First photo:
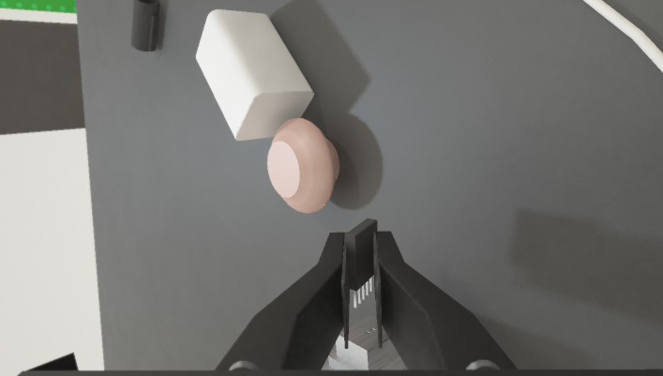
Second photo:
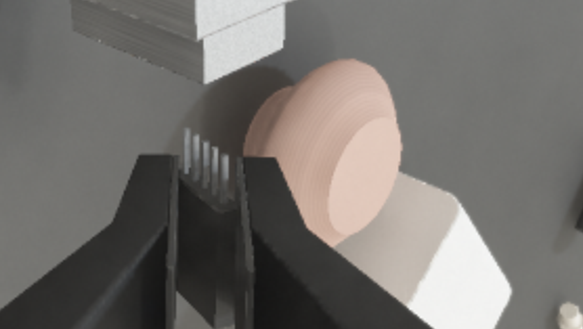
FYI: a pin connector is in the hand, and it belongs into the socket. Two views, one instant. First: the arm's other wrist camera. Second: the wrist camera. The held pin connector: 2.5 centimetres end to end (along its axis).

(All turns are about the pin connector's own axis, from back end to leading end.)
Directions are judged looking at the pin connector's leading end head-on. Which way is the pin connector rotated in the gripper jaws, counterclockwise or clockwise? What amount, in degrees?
30° counterclockwise
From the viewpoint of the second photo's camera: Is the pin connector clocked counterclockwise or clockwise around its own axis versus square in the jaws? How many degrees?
30° counterclockwise
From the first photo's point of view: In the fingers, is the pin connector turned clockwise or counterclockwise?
clockwise
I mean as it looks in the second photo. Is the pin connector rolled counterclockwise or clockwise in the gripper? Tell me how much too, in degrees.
30° counterclockwise
